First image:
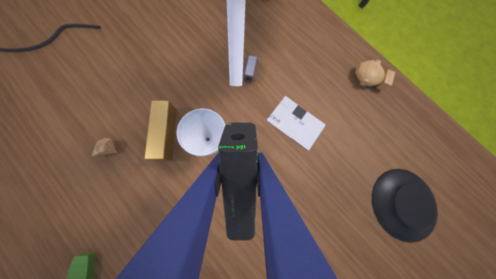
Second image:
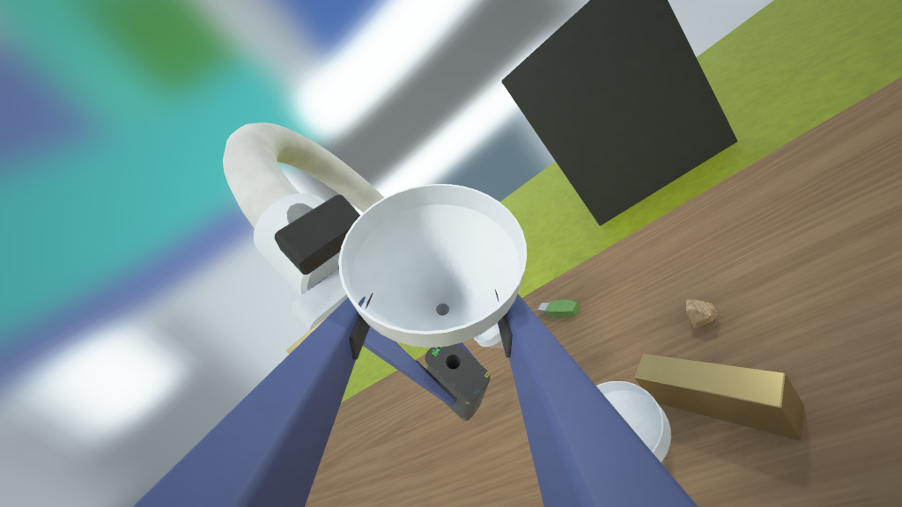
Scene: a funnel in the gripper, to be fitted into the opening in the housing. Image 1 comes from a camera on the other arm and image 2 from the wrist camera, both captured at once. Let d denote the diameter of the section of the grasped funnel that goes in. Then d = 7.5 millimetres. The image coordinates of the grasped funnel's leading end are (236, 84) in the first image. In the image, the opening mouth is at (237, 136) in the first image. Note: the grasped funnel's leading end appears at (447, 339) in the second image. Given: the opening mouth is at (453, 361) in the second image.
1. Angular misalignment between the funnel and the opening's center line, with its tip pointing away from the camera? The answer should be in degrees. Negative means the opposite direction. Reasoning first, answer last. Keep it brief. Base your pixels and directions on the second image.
If it were straight, the funnel would be seen about 21° from end-on
It's seen about 21° from end-on
Its rear end leans 21 - 21 = 0°
So: 0
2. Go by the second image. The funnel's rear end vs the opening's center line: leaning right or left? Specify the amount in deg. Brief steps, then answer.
Tip at (447, 339)
50 mm back along its center line: (440, 294)
If it were straight, that would be at (446, 294)
The difference has a component of 6.1 px left
At about 2.45 px/mm, that's 6.1 / 2.45 = 2.5 mm
Its rear end leans asin(2.5 / 50) = 3° that way, so its tip points right
So: left, 3 deg
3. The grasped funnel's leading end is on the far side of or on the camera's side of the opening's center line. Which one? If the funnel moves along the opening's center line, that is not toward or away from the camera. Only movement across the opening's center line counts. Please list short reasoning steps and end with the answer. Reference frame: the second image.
The second image: tip at (447, 339), opening at (453, 361)
The first image: tip at (236, 84), opening at (237, 136)
Let g be the gap along the axis, d the offset away from the second image's camera, and s the offset to the right in the second image
s ≈ -3.1 mm
In the second image it looks 11.1 mm out along the axis: 0.3 g + 0.95 d + 0.03 s = 11.1
In the first image it looks 25.3 mm out along the axis: 0.9 g - 0.27 d + 0.35 s = 25.3
Solving: g = 30.0 mm, d = 2.3 mm
So: far side
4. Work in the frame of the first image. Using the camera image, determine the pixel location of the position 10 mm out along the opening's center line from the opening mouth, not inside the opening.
(237, 120)
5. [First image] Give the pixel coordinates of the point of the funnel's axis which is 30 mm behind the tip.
(236, 6)
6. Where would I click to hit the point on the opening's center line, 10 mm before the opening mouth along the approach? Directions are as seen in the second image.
(453, 356)
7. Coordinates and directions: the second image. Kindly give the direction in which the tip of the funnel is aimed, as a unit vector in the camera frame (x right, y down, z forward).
[0.05, 0.60, 0.80]
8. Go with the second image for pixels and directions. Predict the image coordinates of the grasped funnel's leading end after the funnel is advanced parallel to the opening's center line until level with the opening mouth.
(448, 357)
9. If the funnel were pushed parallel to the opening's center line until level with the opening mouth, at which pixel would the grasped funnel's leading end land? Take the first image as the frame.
(237, 139)
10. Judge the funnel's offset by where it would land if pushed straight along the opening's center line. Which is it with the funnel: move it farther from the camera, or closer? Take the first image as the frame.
Move it farther from the camera, 3.9 mm.
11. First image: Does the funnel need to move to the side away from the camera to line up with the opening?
Yes
